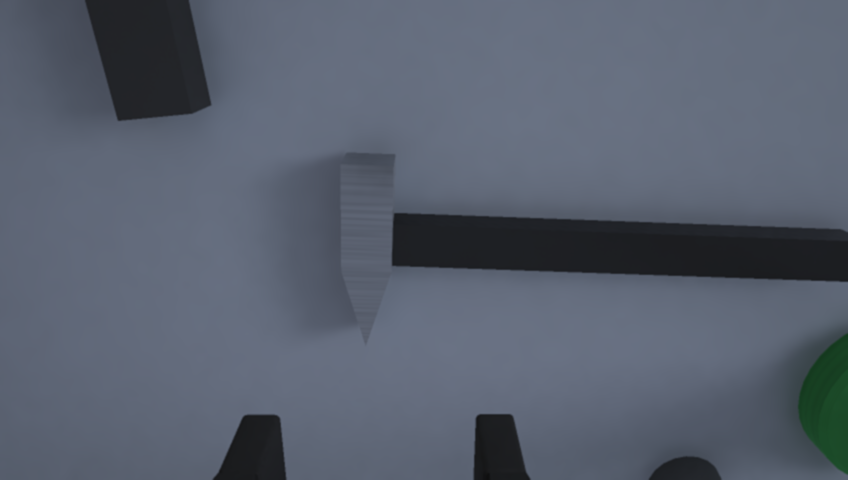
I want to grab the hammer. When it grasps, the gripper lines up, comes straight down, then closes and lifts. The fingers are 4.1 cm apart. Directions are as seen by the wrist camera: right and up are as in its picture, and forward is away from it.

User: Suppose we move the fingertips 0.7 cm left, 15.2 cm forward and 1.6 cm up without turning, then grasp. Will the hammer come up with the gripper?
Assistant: Yes.

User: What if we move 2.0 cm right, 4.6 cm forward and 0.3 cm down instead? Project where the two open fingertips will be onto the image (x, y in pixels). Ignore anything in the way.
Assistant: (388, 403) and (528, 403)

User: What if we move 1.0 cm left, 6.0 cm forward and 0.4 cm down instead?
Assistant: (296, 395) and (426, 395)

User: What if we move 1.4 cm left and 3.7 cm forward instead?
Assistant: (263, 402) and (411, 401)

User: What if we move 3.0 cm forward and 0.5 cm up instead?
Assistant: (310, 389) and (464, 388)

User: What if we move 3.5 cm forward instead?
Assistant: (314, 403) and (463, 402)

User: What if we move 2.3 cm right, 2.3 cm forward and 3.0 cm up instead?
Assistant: (394, 299) and (556, 299)
